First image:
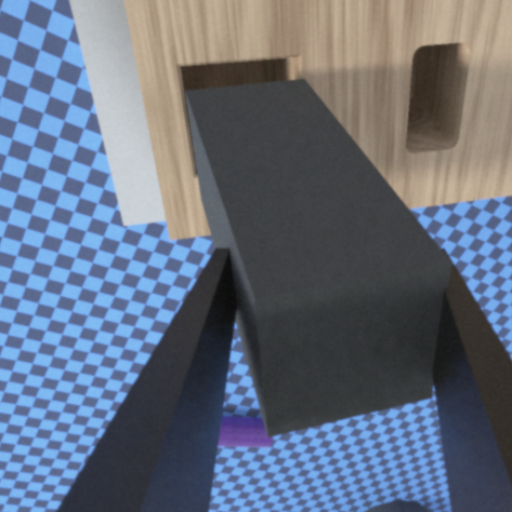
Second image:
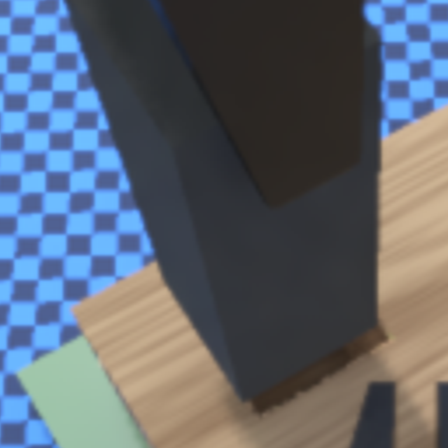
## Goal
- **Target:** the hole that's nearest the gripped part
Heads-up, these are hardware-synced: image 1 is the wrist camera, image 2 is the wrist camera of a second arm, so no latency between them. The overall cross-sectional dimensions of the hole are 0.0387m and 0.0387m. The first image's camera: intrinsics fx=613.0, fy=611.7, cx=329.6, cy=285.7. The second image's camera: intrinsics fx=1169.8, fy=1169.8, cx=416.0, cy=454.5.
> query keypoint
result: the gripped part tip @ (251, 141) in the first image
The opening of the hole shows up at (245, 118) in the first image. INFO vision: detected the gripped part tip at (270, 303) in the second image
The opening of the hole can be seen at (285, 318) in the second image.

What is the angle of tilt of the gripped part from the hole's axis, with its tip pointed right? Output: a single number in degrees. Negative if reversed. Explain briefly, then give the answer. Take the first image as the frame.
Tip at (251, 141)
50 mm back along its center line: (286, 214)
If it were straight, that would be at (277, 215)
The difference has a component of 9.1 px right
At about 3.66 px/mm, that's 9.1 / 3.66 = 2.5 mm
Its tail end leans asin(2.5 / 50) = 3° that way, so its tip points left
So: -3
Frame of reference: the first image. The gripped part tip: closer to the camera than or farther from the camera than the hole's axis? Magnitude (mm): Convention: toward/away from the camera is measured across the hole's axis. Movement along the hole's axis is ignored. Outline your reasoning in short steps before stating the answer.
The first image: tip at (251, 141), hole at (245, 118)
The second image: tip at (270, 303), hole at (285, 318)
Let g be the gap along the axis, d the offset away from the first image's camera, and s the offset to the right in the first image
s ≈ -0.7 mm
In the first image it looks 7.3 mm out along the axis: 0.39 g + 0.92 d = 7.3
In the second image it looks 4.1 mm out along the axis: 0.47 g - 0.51 d - 0.72 s = 4.1
Solving: g = 11.1 mm, d = 3.2 mm
So: 3.2 mm farther
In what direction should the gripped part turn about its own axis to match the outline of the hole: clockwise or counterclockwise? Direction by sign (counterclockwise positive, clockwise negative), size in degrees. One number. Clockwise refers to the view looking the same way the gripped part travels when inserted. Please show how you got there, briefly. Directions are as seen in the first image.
Across its tip, its midline runs from (193, 148) to (306, 134)
Matched to the hole, that would run from (193, 148) to (306, 134)
So it's rolled about 0°
So: 0
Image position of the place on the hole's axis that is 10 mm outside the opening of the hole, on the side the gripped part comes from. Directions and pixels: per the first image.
(249, 130)
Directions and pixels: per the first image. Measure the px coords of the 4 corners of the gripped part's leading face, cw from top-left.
(185, 90), (304, 78), (307, 184), (201, 199)
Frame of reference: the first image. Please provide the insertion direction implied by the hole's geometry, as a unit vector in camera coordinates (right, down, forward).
[-0.24, -0.59, 0.77]
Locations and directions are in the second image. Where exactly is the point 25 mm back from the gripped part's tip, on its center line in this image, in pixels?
(261, 255)
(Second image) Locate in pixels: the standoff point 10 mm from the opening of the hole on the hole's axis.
(281, 299)
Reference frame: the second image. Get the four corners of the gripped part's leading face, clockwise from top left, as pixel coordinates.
(163, 281), (295, 209), (377, 326), (242, 403)
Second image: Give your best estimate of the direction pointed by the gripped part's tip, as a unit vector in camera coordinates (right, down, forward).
[-0.04, 0.32, 0.95]
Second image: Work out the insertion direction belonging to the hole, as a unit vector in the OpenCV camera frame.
[-0.01, 0.36, 0.93]
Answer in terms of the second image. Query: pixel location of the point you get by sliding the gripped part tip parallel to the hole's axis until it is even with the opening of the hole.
(274, 324)
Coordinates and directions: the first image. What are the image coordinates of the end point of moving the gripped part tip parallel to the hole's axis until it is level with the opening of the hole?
(246, 128)
